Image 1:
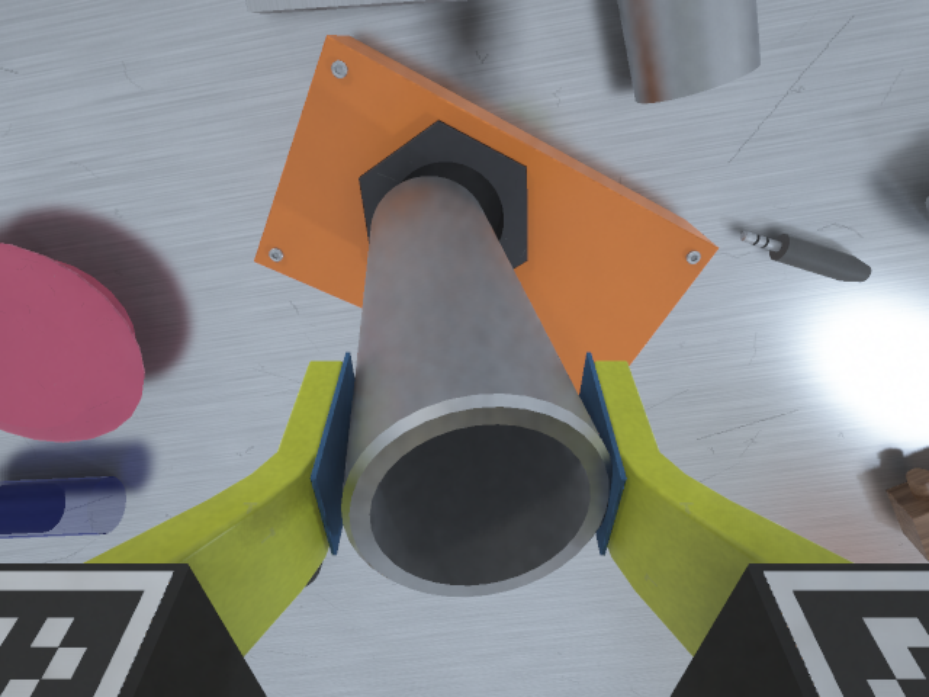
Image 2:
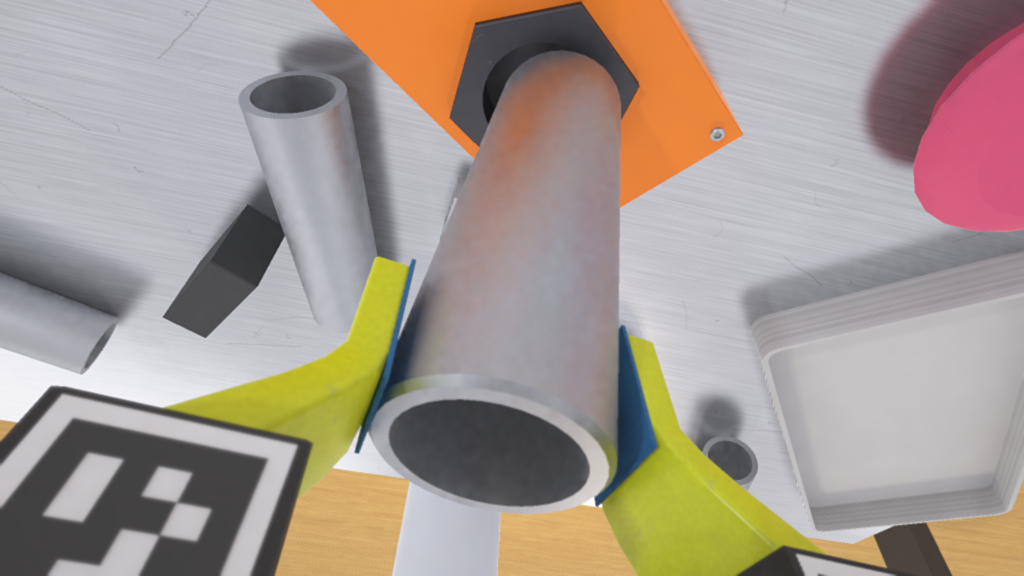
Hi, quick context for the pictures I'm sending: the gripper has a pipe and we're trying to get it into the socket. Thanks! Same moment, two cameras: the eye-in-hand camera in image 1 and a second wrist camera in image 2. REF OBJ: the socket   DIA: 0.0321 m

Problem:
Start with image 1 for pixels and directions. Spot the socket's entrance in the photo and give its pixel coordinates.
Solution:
(446, 221)
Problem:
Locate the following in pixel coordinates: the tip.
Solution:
(429, 235)
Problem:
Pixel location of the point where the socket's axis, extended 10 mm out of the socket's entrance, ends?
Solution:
(444, 232)
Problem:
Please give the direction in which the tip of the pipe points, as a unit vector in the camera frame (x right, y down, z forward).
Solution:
[-0.12, -0.49, 0.86]
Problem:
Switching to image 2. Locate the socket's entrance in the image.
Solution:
(541, 103)
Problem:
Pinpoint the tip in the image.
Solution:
(559, 113)
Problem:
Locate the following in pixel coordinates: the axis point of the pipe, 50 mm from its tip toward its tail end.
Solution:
(535, 226)
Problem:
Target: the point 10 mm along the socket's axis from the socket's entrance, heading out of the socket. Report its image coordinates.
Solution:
(541, 121)
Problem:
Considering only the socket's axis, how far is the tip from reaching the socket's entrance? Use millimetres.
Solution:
6.0 mm
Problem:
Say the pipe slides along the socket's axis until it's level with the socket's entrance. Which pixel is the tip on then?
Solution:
(559, 102)
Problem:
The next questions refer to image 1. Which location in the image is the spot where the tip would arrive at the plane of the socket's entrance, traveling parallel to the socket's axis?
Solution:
(431, 228)
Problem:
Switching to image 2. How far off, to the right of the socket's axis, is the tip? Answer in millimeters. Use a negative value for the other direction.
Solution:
4.8
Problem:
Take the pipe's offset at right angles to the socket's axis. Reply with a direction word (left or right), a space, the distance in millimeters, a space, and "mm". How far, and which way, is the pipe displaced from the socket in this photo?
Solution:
right 4.8 mm
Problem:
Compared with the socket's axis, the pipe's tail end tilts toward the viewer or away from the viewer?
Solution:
Toward
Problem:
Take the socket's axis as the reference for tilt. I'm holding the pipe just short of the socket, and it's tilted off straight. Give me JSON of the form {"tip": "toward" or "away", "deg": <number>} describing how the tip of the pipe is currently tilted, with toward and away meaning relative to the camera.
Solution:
{"tip": "away", "deg": 3.3}
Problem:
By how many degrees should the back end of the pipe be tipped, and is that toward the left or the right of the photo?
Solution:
6.2°, toward the right.
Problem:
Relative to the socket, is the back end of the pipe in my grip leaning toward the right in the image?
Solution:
No
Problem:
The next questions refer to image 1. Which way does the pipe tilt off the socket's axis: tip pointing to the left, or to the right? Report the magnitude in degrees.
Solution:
Left, 6.9 degrees
